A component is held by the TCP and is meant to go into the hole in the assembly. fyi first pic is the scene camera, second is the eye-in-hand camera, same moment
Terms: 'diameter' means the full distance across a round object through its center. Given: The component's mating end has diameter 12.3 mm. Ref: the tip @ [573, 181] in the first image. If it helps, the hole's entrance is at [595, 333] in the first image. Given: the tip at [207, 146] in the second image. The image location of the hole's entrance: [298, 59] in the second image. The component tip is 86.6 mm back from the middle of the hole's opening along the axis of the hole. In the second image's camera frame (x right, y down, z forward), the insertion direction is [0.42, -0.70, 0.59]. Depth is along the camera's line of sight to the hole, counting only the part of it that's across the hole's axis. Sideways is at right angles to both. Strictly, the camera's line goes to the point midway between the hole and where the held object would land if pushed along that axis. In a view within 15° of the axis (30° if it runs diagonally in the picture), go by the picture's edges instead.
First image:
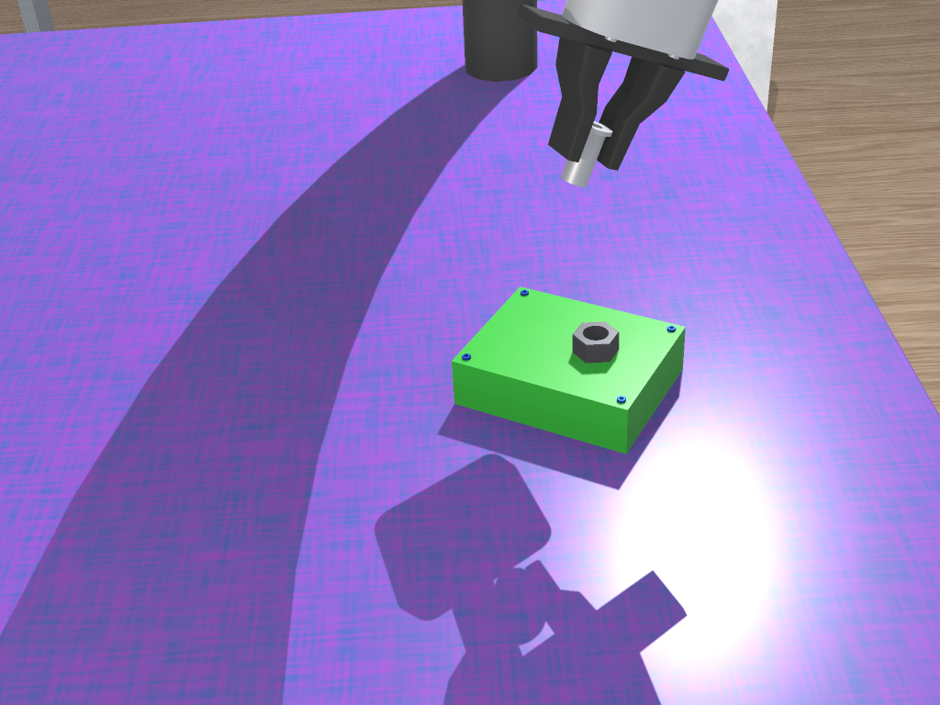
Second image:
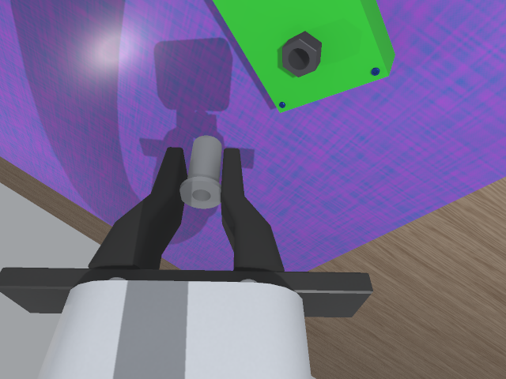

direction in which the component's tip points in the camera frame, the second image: [0.01, -0.76, 0.65]
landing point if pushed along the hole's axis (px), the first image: [573, 339]
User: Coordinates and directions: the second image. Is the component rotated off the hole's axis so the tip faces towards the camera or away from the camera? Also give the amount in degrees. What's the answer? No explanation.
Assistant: away, 13°
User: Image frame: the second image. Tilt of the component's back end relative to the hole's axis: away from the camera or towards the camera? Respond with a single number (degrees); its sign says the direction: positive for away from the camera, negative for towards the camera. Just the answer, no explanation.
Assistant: -13
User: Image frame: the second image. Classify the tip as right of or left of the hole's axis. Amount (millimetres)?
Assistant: left, 10.9 mm
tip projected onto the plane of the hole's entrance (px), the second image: [278, 54]
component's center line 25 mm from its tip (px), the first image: [593, 129]
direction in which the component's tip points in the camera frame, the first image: [-0.32, 0.87, 0.38]
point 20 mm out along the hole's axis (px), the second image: [287, 76]
